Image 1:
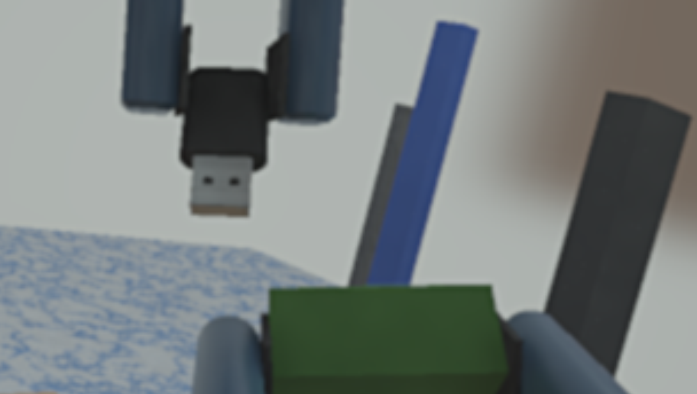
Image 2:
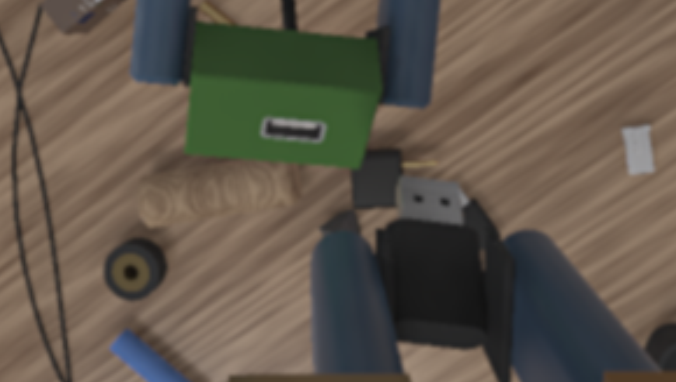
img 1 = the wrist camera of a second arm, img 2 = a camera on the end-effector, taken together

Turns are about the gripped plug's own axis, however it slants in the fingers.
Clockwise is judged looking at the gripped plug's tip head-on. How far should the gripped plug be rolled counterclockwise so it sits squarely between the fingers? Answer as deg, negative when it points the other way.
-7.6
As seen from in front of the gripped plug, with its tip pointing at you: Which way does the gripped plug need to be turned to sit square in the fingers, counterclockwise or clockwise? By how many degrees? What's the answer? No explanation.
7.6° clockwise
